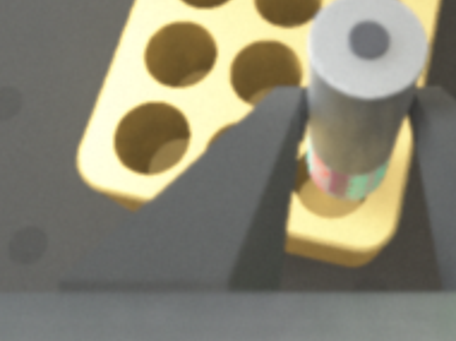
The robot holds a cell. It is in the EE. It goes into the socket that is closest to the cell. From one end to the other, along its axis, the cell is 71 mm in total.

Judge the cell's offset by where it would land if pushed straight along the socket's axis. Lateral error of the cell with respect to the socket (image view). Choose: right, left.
Right
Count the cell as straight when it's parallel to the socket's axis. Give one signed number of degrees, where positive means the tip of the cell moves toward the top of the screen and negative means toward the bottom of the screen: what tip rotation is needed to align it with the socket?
4.7
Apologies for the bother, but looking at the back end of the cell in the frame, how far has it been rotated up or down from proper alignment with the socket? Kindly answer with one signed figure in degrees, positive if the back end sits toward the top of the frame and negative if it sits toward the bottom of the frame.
+4.7°
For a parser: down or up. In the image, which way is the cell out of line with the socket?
up
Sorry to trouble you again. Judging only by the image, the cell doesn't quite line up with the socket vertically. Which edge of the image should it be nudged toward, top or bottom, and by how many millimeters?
Bottom, 3 mm
